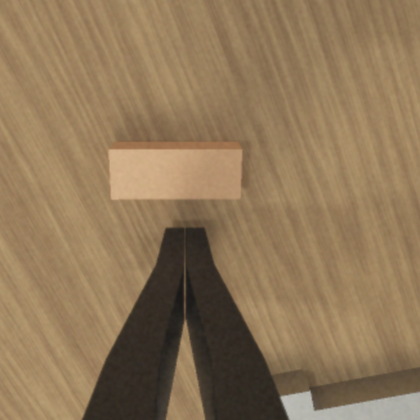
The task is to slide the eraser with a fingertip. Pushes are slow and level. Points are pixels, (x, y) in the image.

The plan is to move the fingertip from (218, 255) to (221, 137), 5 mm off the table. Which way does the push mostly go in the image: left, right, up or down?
up

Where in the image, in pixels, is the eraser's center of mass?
(176, 169)

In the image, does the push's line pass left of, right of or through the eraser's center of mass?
Right of it

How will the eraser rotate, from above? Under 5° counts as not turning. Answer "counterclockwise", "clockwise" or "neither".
counterclockwise
